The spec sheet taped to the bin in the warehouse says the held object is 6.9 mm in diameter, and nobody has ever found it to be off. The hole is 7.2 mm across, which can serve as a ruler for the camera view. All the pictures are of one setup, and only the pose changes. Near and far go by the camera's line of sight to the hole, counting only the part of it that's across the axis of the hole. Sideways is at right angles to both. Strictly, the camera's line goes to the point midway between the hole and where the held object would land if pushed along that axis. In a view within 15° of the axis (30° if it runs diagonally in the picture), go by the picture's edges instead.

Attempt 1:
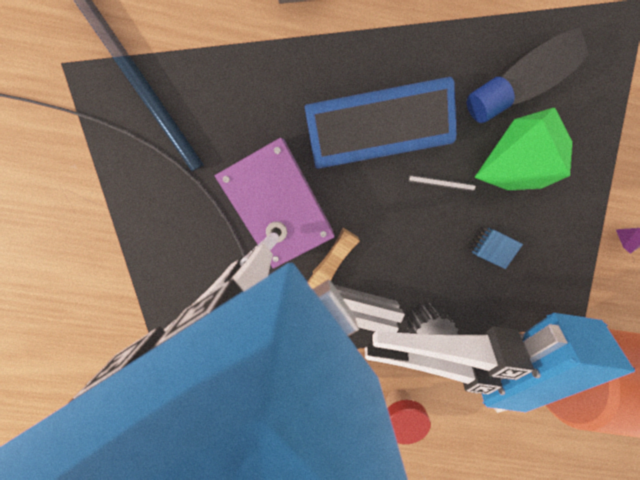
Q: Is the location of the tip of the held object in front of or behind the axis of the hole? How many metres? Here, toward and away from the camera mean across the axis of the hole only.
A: 0.0017 m behind
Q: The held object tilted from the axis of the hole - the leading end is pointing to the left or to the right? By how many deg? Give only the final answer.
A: 8° right
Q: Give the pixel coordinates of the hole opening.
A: [276, 232]

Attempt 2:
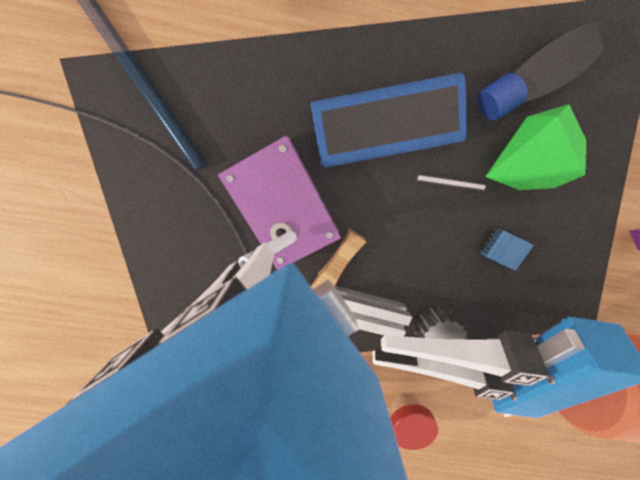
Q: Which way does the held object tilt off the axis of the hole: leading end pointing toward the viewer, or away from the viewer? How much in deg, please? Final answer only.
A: 11° toward
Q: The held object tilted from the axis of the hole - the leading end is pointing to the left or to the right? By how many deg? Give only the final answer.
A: 24° right
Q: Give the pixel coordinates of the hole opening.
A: [281, 233]

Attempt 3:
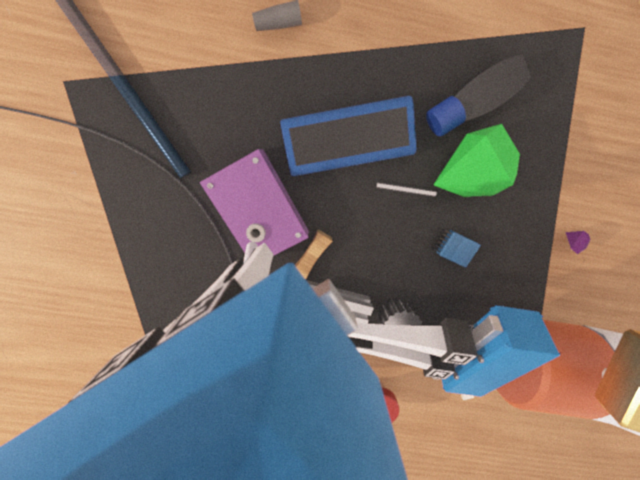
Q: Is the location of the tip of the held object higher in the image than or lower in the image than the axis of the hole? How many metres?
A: 0.0006 m lower
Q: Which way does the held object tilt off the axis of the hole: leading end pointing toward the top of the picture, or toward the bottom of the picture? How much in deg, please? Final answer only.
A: 8° down
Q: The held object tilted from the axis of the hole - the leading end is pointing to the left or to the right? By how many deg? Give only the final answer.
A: 11° left
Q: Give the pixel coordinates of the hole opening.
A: [255, 233]

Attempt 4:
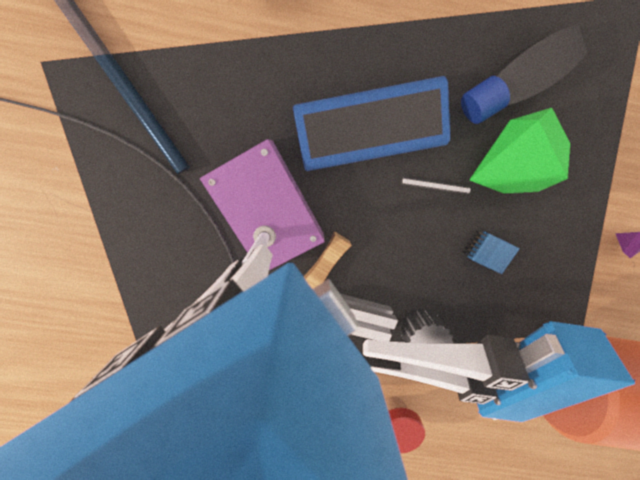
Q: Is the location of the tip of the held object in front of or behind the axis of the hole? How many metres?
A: 0.0000 m
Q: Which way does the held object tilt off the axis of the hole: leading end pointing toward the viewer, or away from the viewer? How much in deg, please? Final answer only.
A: 0°
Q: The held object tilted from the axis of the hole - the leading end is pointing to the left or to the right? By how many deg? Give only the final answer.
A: 0°
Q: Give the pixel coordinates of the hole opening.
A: [264, 237]

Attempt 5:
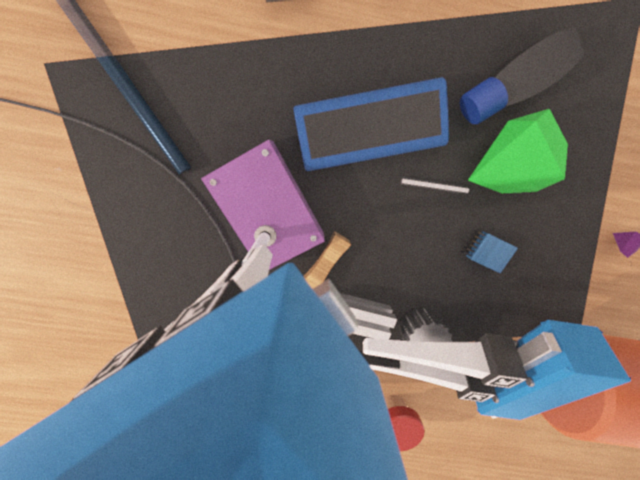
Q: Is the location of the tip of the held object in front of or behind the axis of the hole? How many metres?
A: 0.0000 m
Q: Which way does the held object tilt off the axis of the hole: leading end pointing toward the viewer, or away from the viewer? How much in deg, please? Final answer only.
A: 0°
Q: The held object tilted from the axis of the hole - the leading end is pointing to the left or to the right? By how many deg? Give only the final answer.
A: 0°
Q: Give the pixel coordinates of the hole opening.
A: [265, 236]
